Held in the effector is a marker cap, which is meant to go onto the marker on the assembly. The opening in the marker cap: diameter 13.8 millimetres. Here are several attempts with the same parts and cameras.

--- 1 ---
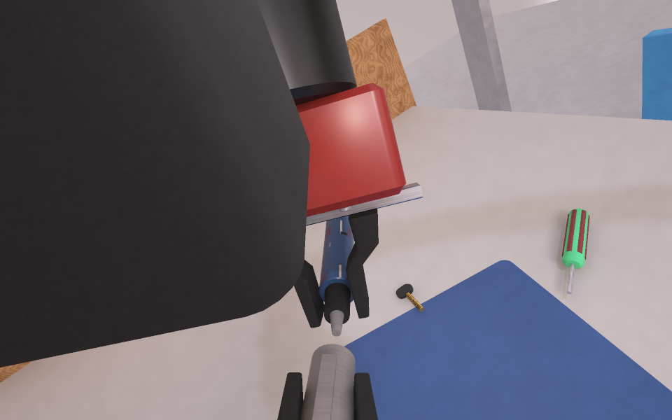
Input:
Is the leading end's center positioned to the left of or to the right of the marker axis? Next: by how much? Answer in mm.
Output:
0.8 mm left
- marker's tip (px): (336,333)
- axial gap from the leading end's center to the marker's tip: 12.9 mm

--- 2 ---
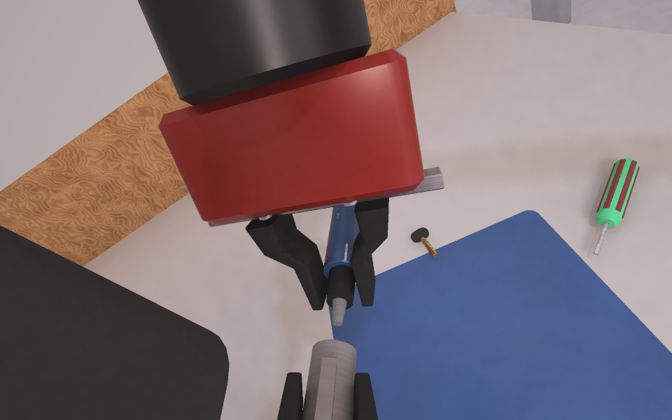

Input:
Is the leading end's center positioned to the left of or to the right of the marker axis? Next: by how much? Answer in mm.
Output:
0.1 mm left
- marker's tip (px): (337,323)
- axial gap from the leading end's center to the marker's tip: 11.3 mm

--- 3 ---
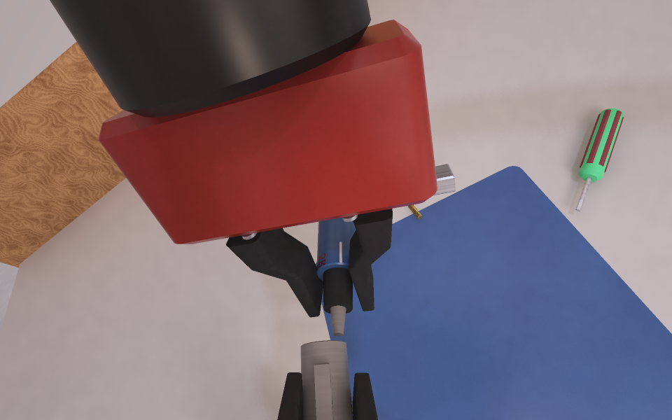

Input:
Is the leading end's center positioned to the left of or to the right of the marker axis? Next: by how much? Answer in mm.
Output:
5.7 mm left
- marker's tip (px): (338,334)
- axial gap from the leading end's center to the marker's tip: 3.7 mm
